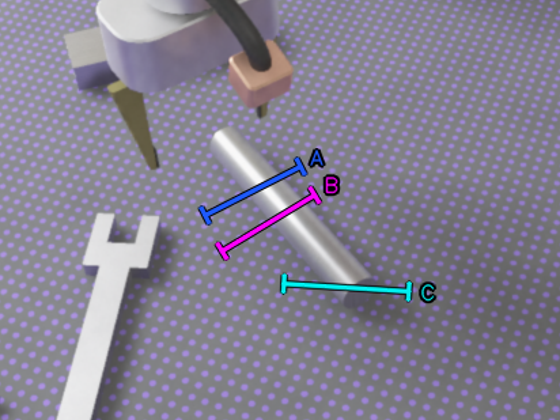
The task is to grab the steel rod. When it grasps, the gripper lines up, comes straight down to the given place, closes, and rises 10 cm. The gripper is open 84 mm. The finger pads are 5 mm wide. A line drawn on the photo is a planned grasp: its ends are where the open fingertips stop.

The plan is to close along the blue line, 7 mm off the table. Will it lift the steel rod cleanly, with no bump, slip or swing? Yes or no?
No
